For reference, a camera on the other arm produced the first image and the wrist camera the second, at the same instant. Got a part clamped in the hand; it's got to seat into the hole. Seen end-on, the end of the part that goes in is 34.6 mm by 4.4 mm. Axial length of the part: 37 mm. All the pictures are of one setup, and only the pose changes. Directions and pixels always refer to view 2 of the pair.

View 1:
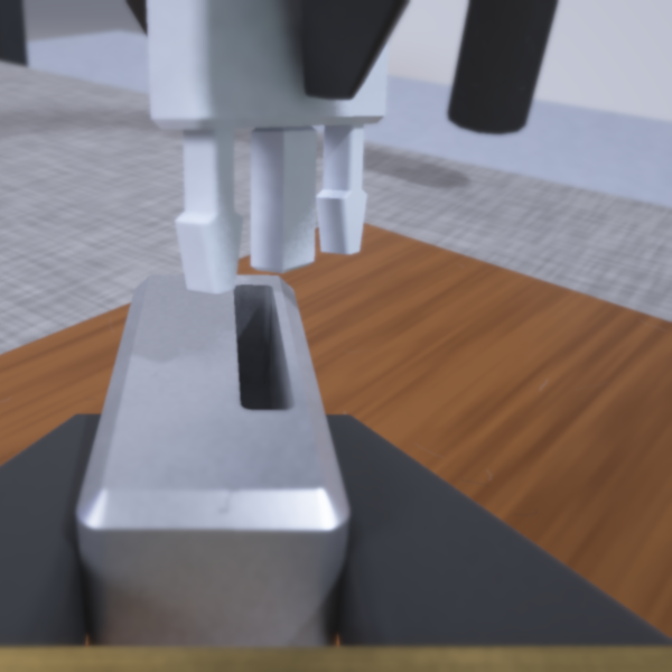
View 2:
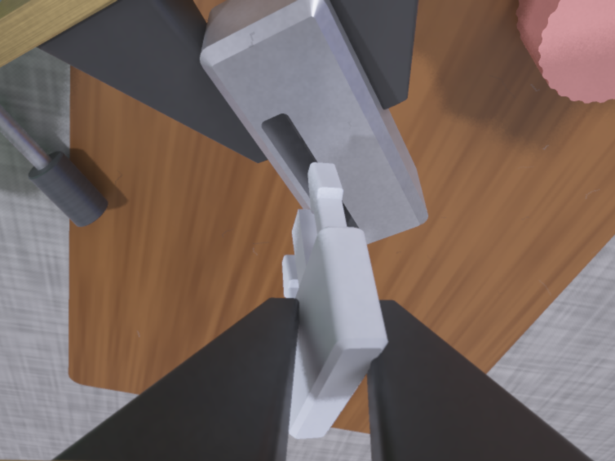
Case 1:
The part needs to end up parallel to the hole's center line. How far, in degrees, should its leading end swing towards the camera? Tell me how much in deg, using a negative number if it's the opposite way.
-8
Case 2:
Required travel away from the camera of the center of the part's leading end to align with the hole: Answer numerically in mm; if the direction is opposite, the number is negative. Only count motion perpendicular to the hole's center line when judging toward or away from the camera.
-1.4
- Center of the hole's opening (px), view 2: [315, 183]
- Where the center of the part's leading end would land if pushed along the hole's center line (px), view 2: [304, 189]

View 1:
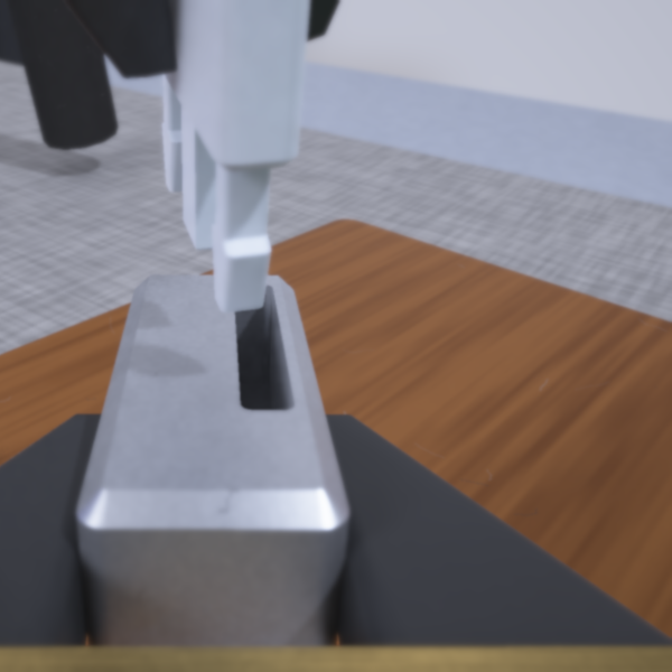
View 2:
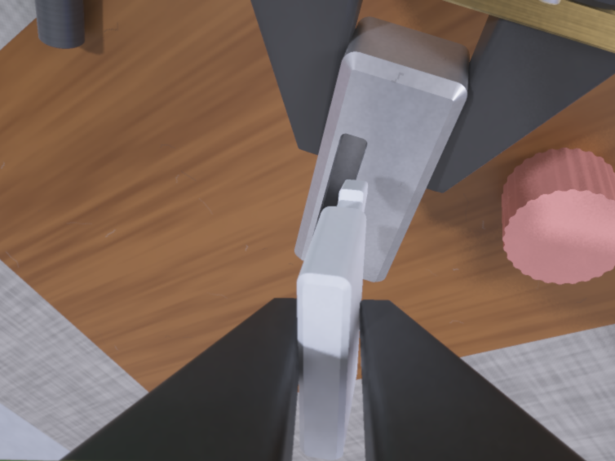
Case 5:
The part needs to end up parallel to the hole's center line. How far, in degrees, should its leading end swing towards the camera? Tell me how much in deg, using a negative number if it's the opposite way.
11
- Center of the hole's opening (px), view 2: [335, 201]
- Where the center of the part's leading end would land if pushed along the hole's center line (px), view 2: [363, 207]

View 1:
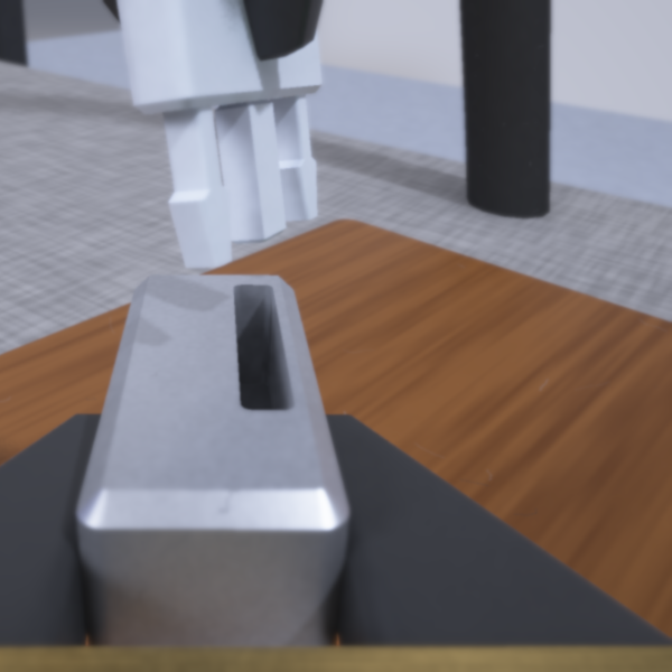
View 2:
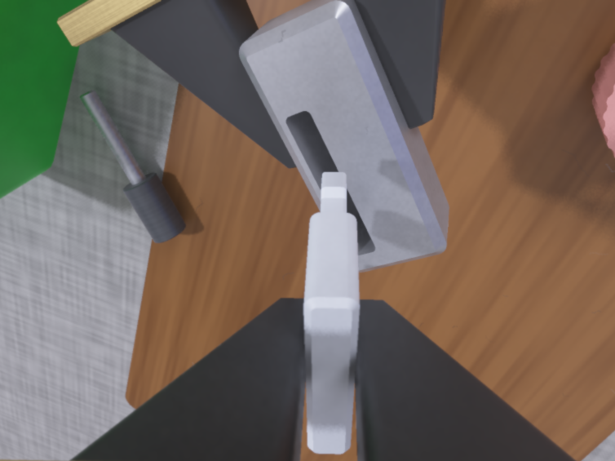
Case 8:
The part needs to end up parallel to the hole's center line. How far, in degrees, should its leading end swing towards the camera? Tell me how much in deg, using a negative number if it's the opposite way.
-1
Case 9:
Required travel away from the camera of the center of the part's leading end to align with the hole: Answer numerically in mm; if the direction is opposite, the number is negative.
-3.9
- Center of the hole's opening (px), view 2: [333, 188]
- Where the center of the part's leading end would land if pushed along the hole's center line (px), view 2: [343, 208]

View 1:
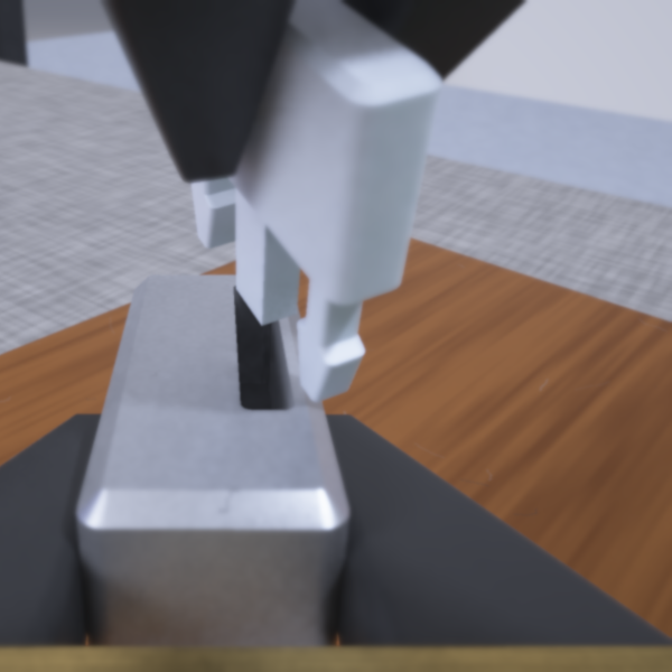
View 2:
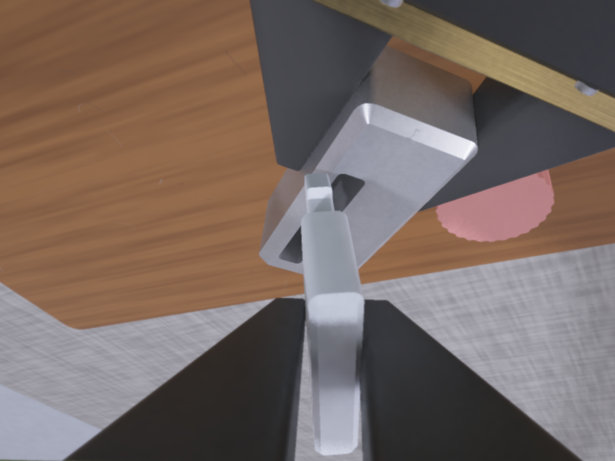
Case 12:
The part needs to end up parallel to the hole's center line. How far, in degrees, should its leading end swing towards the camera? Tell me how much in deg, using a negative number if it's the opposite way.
19
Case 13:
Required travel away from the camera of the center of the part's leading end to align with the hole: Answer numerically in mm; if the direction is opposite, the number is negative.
2.8
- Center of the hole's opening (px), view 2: [317, 224]
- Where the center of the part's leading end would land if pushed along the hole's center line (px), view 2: [320, 216]

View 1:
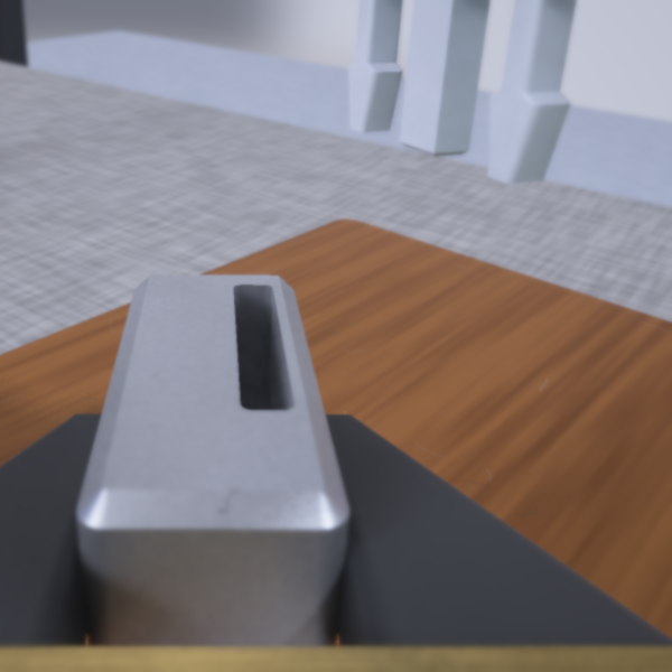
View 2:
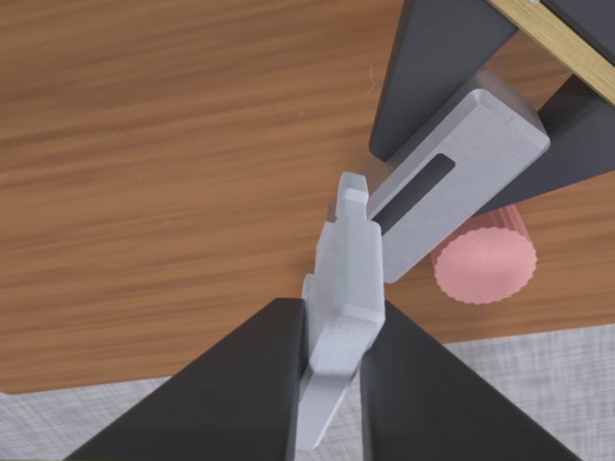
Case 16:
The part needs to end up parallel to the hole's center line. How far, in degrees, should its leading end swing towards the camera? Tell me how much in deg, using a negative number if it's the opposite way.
0
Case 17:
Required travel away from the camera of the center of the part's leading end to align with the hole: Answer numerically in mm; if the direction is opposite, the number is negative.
11.7
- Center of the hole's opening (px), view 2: [397, 207]
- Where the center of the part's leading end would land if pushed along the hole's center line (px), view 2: [335, 169]

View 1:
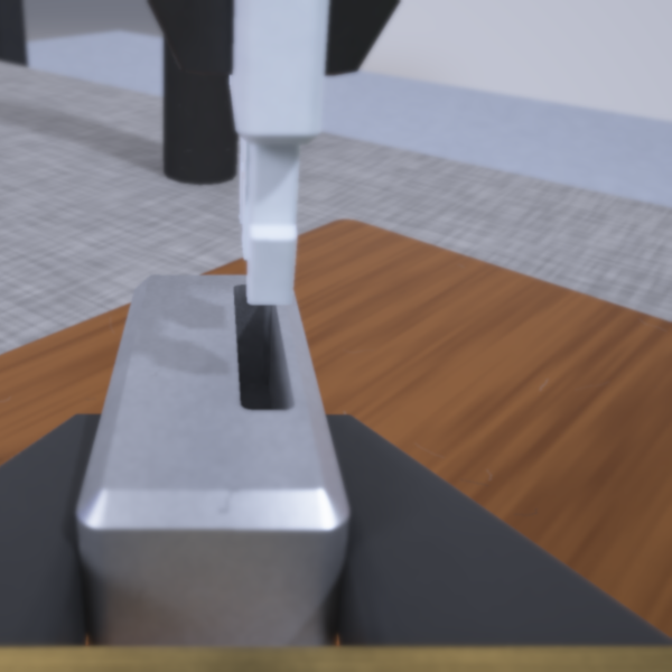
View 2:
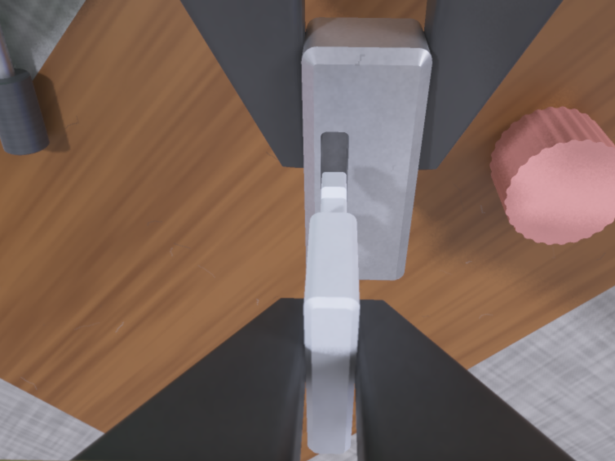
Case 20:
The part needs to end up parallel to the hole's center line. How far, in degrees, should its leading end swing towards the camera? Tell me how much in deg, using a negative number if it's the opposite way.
0
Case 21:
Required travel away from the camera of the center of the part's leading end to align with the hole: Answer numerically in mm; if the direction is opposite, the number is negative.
0.0
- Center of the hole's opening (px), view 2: [333, 205]
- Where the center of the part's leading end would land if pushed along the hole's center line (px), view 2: [333, 205]
